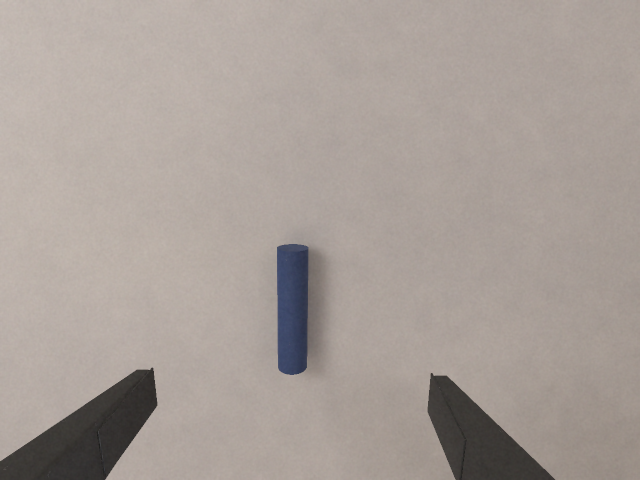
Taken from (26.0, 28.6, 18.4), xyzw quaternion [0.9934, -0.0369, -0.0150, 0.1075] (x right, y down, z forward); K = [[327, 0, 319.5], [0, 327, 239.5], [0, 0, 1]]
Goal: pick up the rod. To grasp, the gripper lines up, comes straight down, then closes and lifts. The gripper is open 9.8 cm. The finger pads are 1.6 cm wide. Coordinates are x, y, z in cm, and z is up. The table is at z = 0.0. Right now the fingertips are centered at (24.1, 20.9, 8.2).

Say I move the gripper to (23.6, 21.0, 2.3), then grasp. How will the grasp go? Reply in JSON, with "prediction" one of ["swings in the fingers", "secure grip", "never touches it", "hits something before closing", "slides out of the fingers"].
{"prediction": "never touches it"}

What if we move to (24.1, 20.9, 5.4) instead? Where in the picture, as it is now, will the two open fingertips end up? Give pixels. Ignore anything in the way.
(187, 345) and (409, 349)

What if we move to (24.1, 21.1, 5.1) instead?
(189, 339) and (408, 343)
